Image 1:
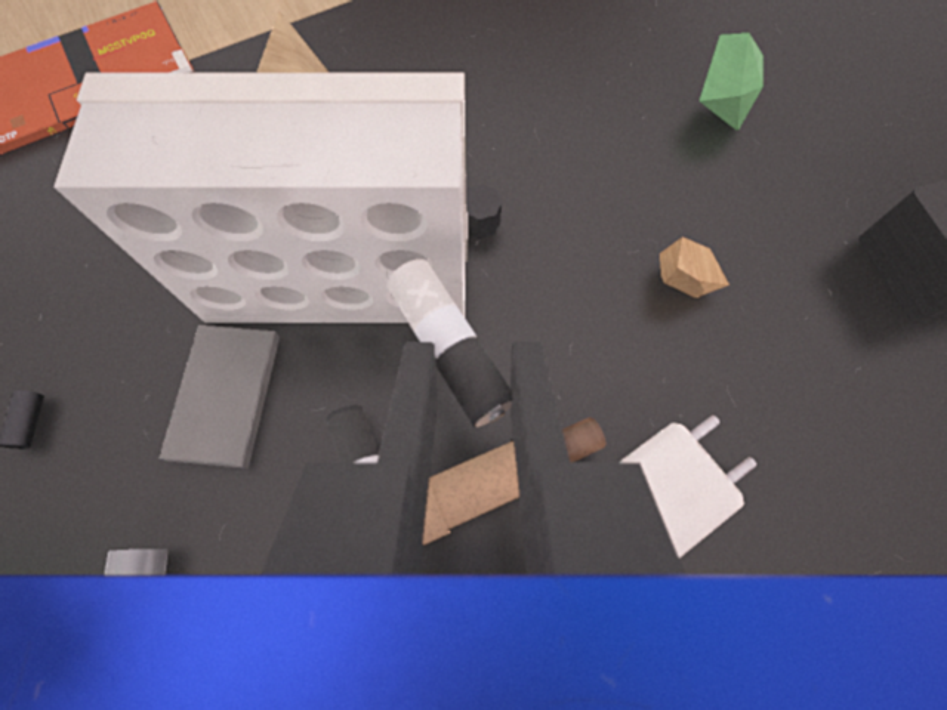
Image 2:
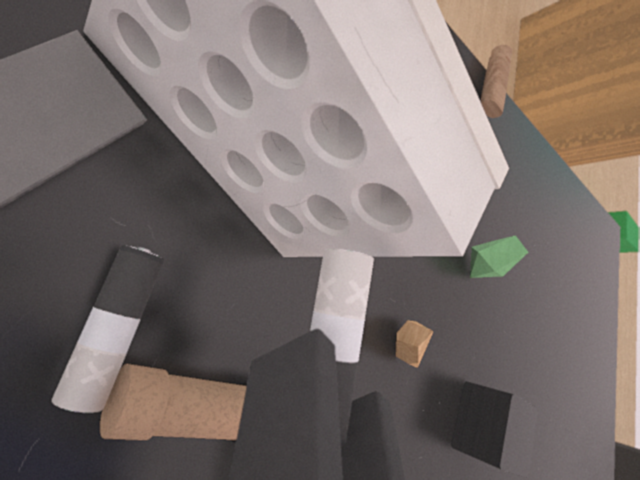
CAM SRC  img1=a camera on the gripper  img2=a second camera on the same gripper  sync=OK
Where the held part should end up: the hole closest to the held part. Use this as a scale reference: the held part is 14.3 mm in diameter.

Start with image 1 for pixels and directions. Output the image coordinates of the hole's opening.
(394, 223)
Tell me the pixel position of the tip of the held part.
(407, 274)
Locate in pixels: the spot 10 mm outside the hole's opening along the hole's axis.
(392, 252)
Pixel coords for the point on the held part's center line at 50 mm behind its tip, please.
(495, 413)
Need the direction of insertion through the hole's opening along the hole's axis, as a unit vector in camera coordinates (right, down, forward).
[0.00, -0.93, 0.36]
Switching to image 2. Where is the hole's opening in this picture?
(380, 208)
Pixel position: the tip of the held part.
(348, 253)
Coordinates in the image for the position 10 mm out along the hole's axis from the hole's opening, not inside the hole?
(364, 233)
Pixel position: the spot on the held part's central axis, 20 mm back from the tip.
(337, 324)
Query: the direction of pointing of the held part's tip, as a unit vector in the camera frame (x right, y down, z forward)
[0.17, -0.97, 0.15]
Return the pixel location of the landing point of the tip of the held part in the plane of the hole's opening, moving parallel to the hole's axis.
(371, 220)
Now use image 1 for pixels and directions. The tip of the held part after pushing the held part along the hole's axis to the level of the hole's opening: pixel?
(409, 234)
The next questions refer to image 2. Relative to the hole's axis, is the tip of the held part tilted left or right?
left
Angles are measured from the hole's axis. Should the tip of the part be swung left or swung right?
It should be swung right.
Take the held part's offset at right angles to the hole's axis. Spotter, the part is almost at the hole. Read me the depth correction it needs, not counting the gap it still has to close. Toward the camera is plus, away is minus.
+7 mm
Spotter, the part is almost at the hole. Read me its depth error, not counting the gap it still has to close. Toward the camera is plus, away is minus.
-7 mm
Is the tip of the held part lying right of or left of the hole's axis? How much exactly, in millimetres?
0 mm
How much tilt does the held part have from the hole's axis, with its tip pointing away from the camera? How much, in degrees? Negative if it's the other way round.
-21
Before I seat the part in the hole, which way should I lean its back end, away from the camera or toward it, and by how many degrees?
Toward the camera, by 21 degrees.
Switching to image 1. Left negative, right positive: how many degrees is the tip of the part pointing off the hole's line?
-31°
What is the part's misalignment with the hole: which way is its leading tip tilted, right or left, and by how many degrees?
Left, 31 degrees
